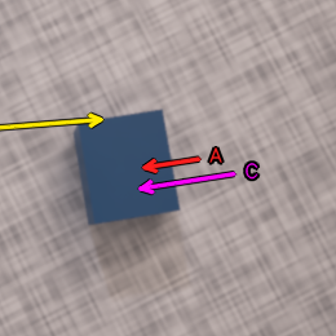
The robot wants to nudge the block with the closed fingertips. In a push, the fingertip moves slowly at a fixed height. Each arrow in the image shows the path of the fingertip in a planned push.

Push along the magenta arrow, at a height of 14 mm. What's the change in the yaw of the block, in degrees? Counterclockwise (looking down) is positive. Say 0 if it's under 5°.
-15
